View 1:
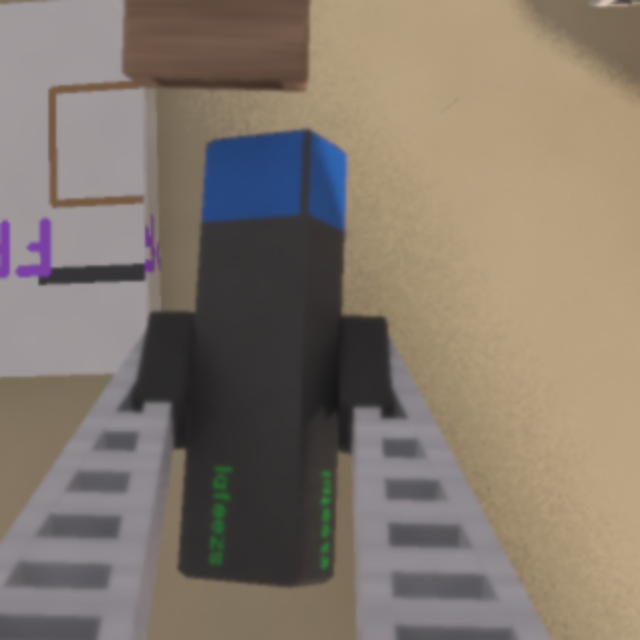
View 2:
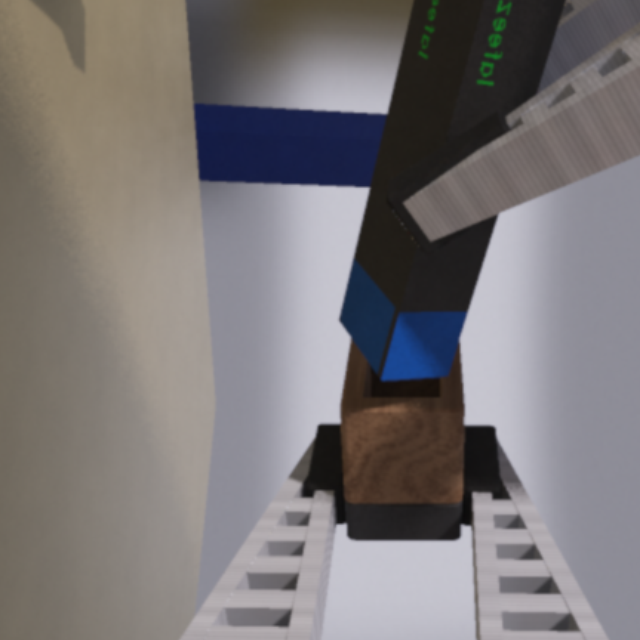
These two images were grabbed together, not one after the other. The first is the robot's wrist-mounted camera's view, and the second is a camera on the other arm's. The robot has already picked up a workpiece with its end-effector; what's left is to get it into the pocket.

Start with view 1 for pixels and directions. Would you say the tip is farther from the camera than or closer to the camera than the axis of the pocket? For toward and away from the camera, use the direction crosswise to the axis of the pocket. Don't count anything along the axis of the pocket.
farther

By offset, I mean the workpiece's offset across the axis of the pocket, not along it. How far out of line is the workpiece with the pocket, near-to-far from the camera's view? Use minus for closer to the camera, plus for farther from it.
+1 mm

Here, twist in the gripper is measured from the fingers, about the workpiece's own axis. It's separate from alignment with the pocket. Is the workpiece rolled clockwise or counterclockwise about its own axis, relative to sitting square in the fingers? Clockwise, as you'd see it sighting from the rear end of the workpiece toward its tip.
counterclockwise

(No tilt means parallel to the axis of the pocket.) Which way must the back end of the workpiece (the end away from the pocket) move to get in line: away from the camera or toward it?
Away from the camera

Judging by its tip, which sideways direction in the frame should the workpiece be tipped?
Left

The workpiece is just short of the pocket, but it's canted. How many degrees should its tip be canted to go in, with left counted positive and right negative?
+2°

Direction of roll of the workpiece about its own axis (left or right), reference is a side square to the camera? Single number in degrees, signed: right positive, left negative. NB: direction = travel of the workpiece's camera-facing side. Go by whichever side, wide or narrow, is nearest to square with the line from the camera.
-29

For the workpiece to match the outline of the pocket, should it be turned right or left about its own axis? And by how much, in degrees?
right, 27°

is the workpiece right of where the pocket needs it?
yes
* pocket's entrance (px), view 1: (219, 84)
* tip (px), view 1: (277, 143)
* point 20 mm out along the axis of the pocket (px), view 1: (214, 248)
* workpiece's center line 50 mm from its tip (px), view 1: (256, 576)
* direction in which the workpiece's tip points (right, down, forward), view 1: [0.04, -0.96, 0.28]
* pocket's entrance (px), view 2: (403, 367)
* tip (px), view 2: (390, 352)
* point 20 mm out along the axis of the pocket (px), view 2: (402, 241)
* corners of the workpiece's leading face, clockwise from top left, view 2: (344, 327), (397, 326), (439, 377), (382, 381)
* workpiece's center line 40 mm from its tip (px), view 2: (471, 55)
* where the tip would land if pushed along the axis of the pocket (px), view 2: (391, 395)
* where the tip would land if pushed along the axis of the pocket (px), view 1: (279, 86)

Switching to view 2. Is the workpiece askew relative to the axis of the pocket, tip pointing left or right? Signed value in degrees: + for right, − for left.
-14

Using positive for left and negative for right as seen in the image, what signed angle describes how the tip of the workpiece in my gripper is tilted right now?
14°

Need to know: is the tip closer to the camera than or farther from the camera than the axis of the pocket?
closer

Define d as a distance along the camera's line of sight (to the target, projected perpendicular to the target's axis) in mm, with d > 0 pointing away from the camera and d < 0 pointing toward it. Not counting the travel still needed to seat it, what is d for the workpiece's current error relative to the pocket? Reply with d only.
-7

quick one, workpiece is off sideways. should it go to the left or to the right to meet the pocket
to the right
